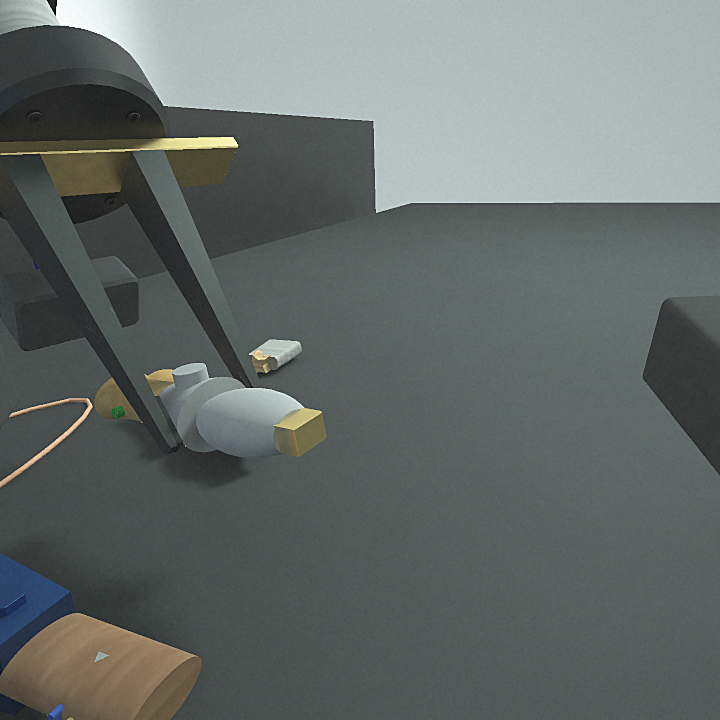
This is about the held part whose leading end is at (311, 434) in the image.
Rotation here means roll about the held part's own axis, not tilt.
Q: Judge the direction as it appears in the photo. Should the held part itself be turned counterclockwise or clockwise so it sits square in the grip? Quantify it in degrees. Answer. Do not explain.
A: Clockwise, 5 degrees
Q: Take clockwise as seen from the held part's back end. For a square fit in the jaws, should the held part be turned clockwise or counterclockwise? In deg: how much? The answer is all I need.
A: Counterclockwise, 5 degrees
